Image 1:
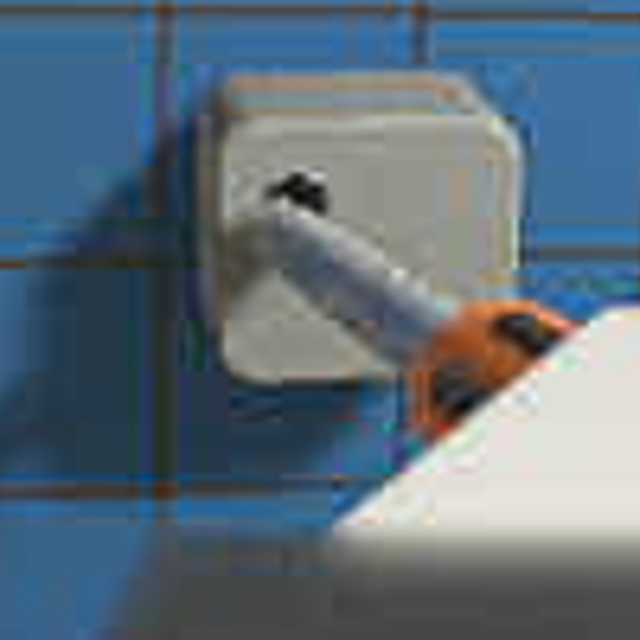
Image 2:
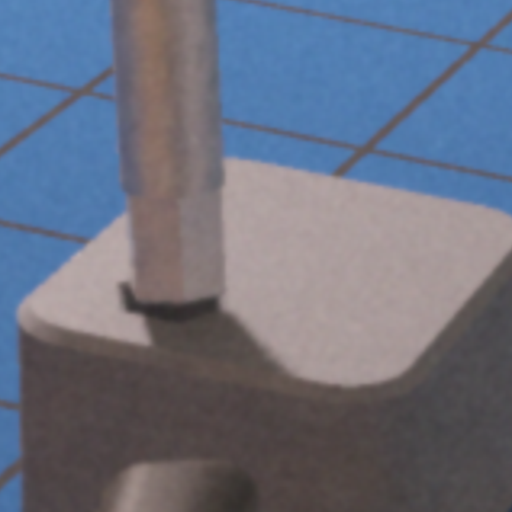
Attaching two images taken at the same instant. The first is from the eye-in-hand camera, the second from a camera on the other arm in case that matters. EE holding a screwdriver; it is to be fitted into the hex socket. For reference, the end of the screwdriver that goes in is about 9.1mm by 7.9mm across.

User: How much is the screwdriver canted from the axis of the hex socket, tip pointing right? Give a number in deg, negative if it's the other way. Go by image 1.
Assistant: -9

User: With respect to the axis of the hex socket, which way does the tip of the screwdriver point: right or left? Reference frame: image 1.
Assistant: left

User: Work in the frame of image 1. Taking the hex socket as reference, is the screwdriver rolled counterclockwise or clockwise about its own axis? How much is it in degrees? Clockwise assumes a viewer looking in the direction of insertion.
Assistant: counterclockwise, 2 degrees

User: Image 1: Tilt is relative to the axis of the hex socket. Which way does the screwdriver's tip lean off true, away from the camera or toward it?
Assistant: Away

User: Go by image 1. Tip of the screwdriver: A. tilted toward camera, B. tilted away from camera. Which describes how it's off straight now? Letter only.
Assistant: B

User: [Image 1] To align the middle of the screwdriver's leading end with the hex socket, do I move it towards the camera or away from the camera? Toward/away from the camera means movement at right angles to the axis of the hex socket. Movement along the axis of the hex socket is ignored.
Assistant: towards

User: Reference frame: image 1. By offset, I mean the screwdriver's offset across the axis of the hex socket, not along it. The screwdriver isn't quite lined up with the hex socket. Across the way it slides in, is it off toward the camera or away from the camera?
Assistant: away

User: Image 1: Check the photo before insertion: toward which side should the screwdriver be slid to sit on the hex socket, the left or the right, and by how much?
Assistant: The right, 3 mm

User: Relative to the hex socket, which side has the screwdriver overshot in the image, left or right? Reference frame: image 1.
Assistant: Left
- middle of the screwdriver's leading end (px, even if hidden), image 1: (274, 228)
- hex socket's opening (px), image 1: (294, 210)
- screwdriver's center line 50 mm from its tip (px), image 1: (383, 307)
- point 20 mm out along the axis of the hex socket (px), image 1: (313, 256)
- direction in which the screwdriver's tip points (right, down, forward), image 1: [-0.41, -0.21, 0.89]
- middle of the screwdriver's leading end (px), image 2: (178, 293)
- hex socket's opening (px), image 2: (172, 295)
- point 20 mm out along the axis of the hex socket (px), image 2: (173, 90)
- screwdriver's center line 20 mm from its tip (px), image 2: (166, 73)
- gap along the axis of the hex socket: 2 mm
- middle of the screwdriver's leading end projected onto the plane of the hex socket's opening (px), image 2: (178, 312)
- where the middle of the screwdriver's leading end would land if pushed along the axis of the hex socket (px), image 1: (273, 224)
